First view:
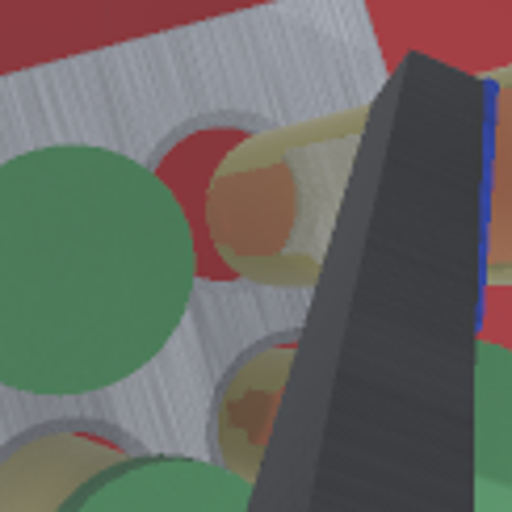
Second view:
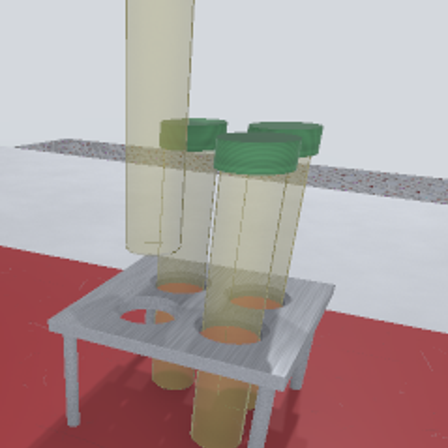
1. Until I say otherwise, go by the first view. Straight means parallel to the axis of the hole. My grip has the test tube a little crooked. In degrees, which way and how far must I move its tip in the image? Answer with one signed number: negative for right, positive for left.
-2.6°

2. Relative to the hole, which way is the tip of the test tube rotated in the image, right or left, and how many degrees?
Left, 2.6 degrees

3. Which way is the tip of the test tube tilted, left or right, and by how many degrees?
Left, 2.6 degrees

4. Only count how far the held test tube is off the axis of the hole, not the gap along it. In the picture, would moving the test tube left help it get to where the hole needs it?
Yes

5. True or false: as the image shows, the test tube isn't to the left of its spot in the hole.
True

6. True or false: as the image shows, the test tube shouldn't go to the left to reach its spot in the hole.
False

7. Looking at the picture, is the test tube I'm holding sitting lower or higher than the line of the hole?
lower
